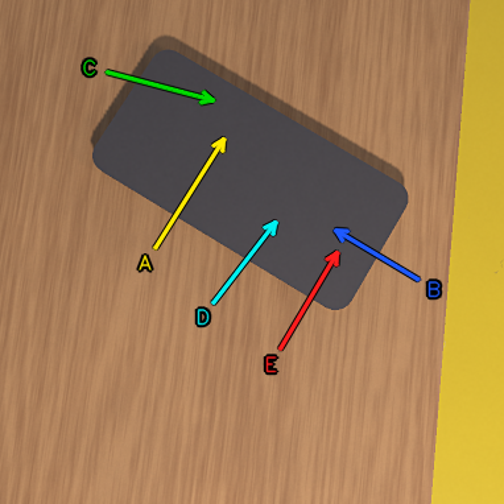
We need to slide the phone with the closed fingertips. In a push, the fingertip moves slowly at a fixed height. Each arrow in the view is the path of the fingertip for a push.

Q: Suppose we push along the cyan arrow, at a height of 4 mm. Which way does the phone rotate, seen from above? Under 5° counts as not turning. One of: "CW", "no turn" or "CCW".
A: CCW
